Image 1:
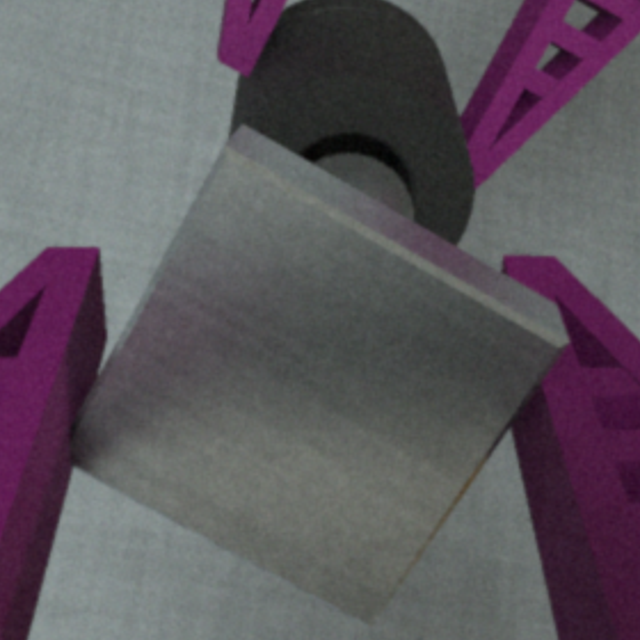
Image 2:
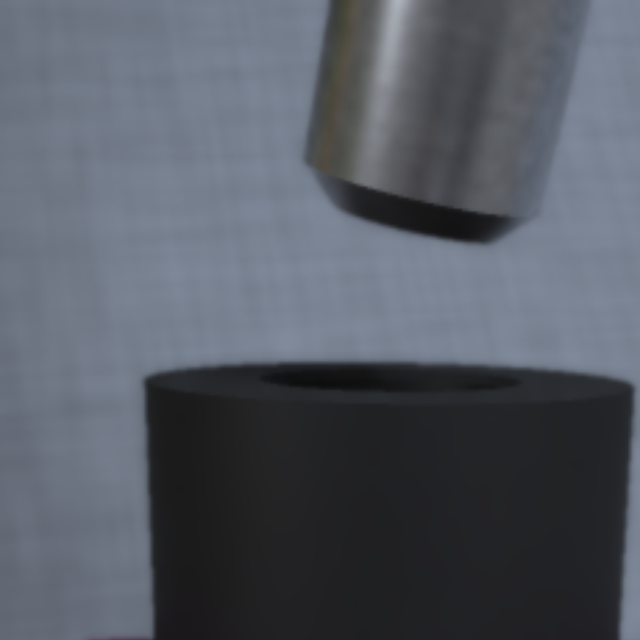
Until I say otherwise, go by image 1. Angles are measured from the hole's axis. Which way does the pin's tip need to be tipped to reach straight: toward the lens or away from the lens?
Toward the lens, by 13.9°.

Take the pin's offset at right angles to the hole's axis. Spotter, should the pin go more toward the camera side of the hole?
No

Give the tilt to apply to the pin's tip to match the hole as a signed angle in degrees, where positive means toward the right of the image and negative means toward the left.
-4.4°

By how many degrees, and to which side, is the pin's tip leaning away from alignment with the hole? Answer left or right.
4.4 degrees, right

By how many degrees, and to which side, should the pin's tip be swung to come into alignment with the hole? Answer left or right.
4.4 degrees, left
